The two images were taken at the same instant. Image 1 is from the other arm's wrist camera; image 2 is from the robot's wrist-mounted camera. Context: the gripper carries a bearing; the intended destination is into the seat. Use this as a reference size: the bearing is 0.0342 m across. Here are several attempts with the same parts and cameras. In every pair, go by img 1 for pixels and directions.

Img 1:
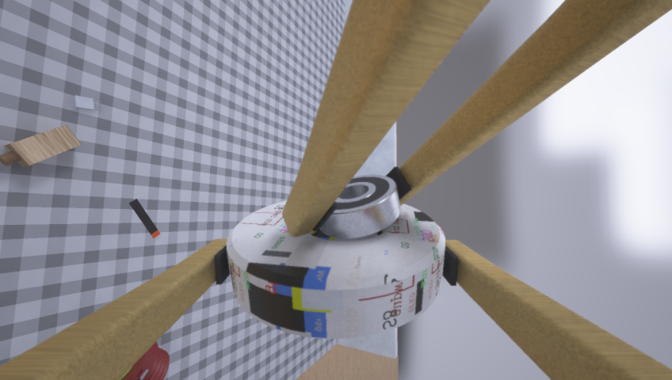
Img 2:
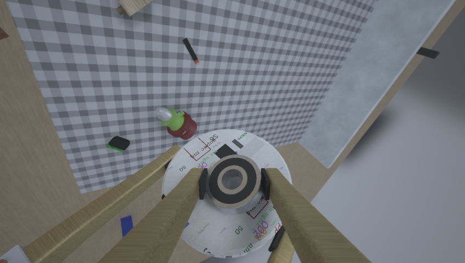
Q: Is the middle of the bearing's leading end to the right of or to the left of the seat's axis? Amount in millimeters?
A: Right, 5.6 mm
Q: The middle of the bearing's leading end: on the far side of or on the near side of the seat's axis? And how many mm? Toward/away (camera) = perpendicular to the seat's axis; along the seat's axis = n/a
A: Near side, 3.0 mm
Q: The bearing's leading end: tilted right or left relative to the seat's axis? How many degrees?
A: Right, 13°
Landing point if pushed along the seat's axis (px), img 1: (358,224)
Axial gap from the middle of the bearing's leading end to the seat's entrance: 4.5 mm

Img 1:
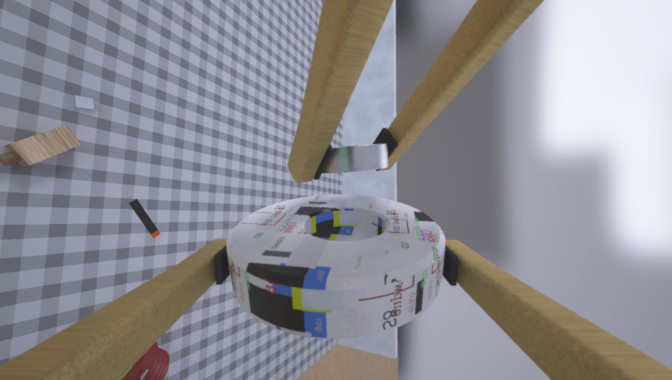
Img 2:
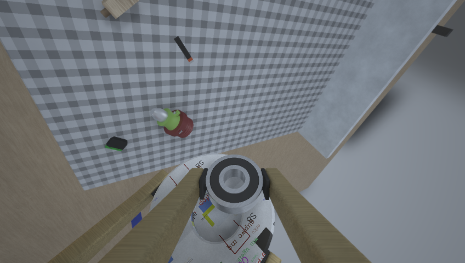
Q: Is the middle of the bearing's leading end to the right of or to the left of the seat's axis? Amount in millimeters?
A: Right, 2.9 mm
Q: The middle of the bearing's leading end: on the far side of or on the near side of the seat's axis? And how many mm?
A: Far side, 17.4 mm
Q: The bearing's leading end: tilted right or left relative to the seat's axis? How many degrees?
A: Right, 4°
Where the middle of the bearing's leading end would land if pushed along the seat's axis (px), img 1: (351,208)
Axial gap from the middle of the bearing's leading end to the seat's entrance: 19.4 mm

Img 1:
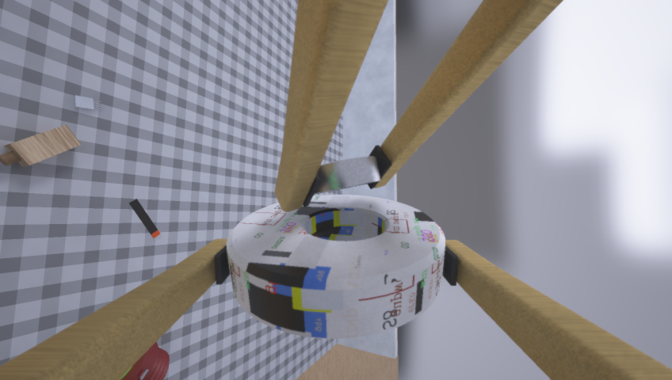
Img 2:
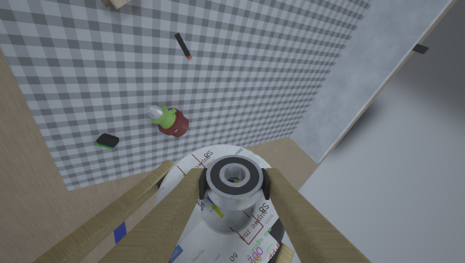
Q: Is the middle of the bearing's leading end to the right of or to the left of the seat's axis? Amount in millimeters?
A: Left, 1.0 mm
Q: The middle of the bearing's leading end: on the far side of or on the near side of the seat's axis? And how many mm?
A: Far side, 8.1 mm
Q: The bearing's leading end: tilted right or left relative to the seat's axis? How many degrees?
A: Right, 11°
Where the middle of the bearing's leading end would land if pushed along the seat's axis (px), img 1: (342,215)
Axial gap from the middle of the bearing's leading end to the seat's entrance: 12.5 mm

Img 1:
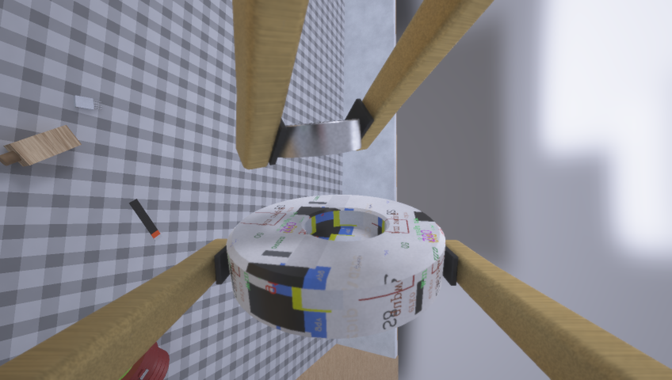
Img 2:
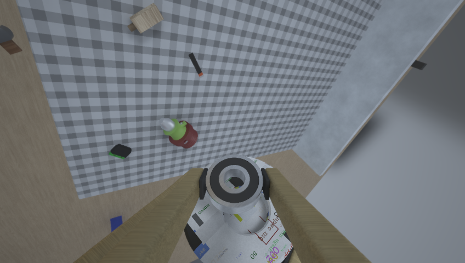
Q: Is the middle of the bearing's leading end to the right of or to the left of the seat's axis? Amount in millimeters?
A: Left, 10.7 mm
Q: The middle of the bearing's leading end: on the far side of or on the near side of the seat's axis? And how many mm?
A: Near side, 2.4 mm
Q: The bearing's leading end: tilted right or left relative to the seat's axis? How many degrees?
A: Right, 4°
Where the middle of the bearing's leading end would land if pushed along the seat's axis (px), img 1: (320,224)
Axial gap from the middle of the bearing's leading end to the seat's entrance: 31.0 mm

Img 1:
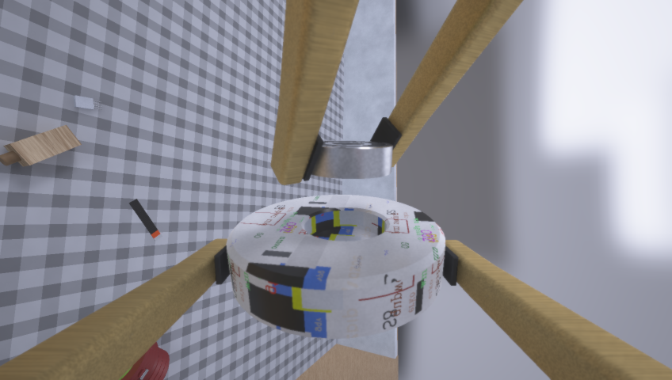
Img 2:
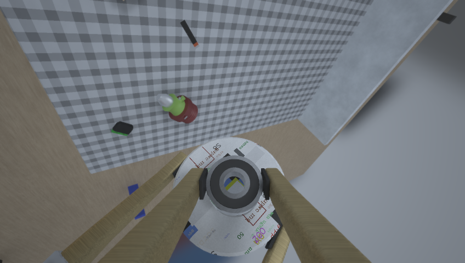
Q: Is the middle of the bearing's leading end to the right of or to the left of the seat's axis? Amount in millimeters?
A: Right, 1.1 mm
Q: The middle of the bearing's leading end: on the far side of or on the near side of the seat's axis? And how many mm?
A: Near side, 2.3 mm
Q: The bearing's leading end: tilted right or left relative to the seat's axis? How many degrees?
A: Left, 2°
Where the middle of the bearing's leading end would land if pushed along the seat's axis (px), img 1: (347,223)
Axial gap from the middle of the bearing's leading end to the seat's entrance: 22.9 mm

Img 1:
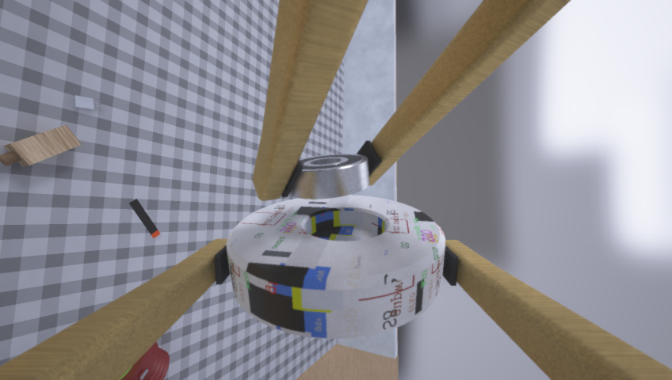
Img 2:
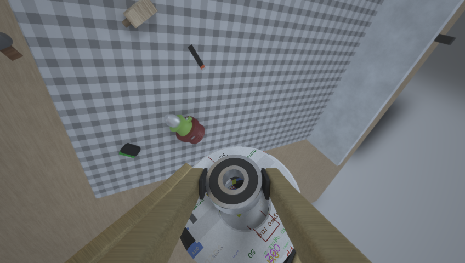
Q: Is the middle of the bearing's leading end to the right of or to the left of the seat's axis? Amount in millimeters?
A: Left, 6.8 mm
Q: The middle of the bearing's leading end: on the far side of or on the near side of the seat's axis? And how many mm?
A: Far side, 1.4 mm
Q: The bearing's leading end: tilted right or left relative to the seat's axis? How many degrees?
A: Right, 5°
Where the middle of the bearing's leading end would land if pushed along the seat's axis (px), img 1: (329,220)
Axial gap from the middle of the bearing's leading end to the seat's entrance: 15.6 mm
